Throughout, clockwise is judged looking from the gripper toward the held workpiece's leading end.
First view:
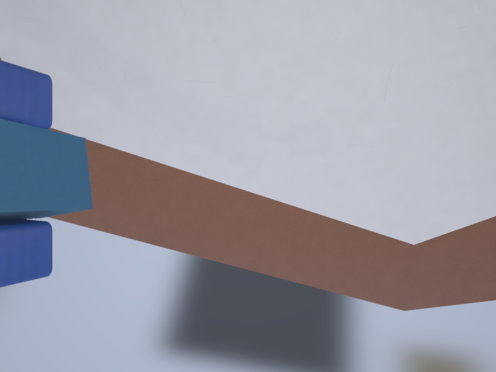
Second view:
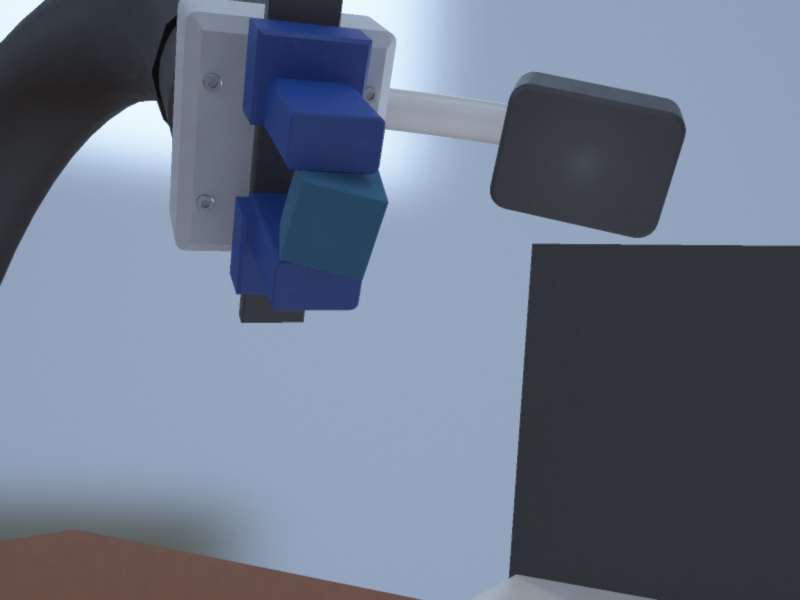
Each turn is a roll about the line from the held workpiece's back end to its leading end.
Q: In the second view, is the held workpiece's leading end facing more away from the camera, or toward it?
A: toward
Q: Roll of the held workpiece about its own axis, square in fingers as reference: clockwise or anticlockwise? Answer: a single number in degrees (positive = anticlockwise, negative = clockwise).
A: 9
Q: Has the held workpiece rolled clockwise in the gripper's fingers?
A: no
